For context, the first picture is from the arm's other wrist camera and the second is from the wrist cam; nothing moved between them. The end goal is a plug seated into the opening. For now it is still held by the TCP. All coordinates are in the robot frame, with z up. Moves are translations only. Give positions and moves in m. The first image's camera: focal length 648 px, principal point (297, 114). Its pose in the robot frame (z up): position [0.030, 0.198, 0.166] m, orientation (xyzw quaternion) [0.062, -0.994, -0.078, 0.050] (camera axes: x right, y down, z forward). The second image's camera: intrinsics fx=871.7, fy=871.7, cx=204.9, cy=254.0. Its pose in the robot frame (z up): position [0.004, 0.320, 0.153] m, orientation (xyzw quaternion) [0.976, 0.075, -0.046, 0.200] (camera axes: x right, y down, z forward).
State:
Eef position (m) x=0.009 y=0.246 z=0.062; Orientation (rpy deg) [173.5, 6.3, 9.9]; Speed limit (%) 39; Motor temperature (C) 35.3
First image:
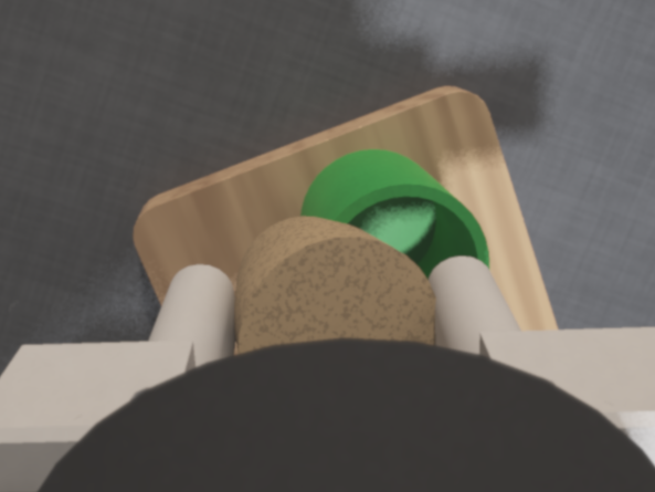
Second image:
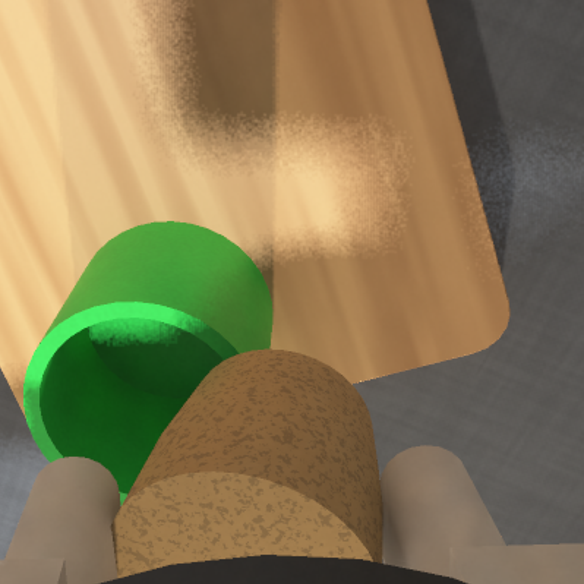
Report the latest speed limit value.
39%
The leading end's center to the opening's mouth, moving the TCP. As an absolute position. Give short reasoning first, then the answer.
Now at x=0.009 y=0.246 z=0.062
Move by x=-0.021 y=-0.003 z=-0.002
x: 0.009 - 0.021 = -0.012
y: 0.246 - 0.003 = 0.243
z: 0.062 - 0.002 = 0.060
=> x=-0.012 y=0.243 z=0.060
